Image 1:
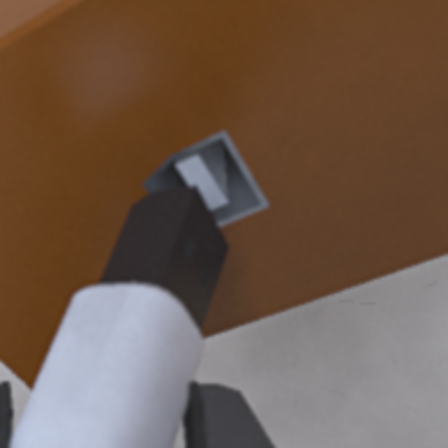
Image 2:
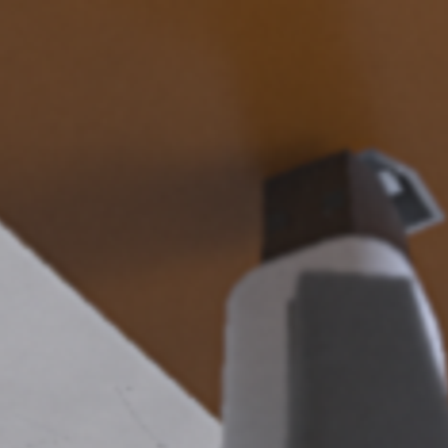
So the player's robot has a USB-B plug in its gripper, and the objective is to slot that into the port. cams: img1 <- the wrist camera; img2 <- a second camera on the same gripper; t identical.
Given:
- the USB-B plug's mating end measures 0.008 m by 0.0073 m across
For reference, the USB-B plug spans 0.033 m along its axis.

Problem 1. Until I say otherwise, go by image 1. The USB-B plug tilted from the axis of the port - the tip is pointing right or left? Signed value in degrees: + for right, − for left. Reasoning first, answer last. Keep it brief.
Tip at (179, 219)
20 mm back along its center line: (110, 398)
If it were straight, that would be at (182, 389)
The difference has a component of 74.7 px left
At about 12.55 px/mm, that's 74.7 / 12.55 = 6.0 mm
Its rear end leans asin(6.0 / 20) = 17° that way, so its tip points right
So: 17
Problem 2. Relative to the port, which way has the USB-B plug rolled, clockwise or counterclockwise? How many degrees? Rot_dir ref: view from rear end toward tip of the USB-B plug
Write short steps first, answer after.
Across its tip, its midline runs from (145, 223) to (214, 214)
Matched to the port, that would run from (146, 225) to (213, 212)
So it's rolled about 4° clockwise
So: 4° clockwise
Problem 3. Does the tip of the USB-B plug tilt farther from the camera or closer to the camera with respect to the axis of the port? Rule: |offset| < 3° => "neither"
closer
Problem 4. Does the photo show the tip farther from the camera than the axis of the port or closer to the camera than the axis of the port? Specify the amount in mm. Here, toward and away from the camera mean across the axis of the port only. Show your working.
Image 1: tip at (179, 219), port at (202, 189)
Image 2: tip at (326, 208), port at (351, 208)
Let g be the gap along the axis, d the offset away from image 1's camera, and s the offset to the right in image 1
s ≈ -2.3 mm
In image 1 it looks 2.5 mm out along the axis: 0.63 g + 0.78 d + 0.02 s = 2.5
In image 2 it looks -0.3 mm out along the axis: 0.76 g - 0.1 d + 0.64 s = -0.3
Solving: g = 1.8 mm, d = 1.8 mm
So: 1.8 mm farther
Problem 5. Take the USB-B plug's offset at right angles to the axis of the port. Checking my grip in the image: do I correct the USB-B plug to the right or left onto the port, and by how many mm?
Right, 2.3 mm
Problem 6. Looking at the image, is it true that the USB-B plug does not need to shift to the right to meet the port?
No
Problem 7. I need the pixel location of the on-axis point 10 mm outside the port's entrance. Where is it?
(206, 265)
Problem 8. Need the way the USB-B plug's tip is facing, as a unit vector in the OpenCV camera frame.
[0.35, -0.81, 0.47]
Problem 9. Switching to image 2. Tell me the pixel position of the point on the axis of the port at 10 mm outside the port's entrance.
(376, 332)
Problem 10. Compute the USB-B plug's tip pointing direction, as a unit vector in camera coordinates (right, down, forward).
[0.01, -0.60, 0.80]
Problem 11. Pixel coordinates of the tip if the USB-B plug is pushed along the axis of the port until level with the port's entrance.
(322, 188)
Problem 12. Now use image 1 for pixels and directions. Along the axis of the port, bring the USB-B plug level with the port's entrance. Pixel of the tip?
(178, 206)
